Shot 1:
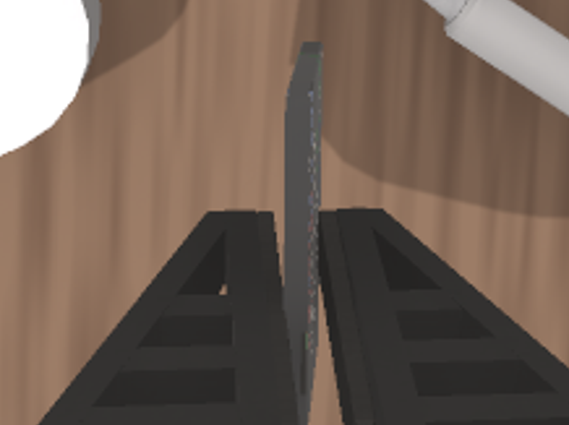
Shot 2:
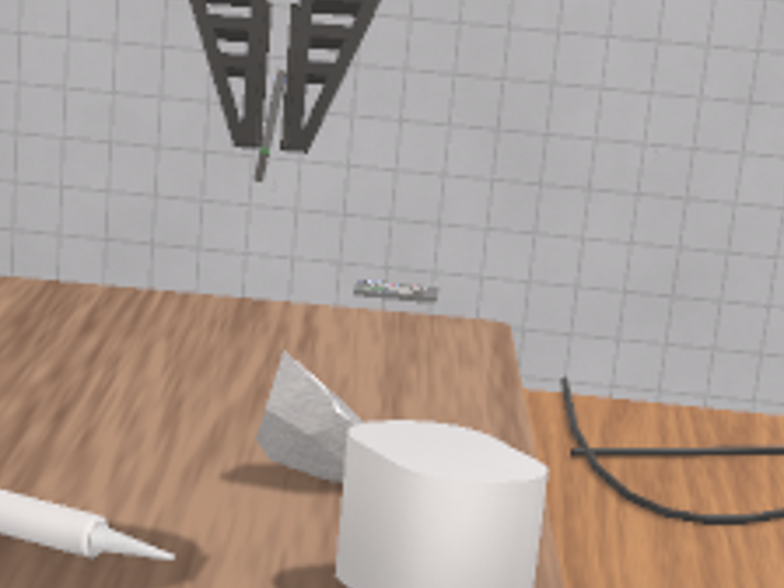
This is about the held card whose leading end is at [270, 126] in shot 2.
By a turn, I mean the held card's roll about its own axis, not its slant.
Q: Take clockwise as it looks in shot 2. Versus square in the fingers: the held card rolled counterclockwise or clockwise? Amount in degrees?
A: Clockwise, 8 deg
